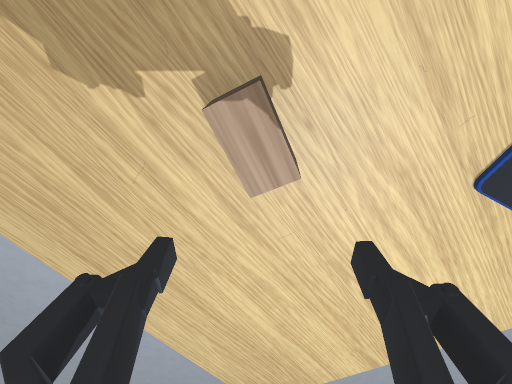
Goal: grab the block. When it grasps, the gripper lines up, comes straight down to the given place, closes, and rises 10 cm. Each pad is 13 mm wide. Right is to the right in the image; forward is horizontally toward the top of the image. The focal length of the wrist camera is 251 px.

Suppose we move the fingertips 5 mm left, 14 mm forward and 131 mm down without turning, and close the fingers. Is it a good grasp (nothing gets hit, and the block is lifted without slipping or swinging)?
Yes

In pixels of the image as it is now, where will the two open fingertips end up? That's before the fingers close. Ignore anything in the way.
(213, 132) and (303, 133)
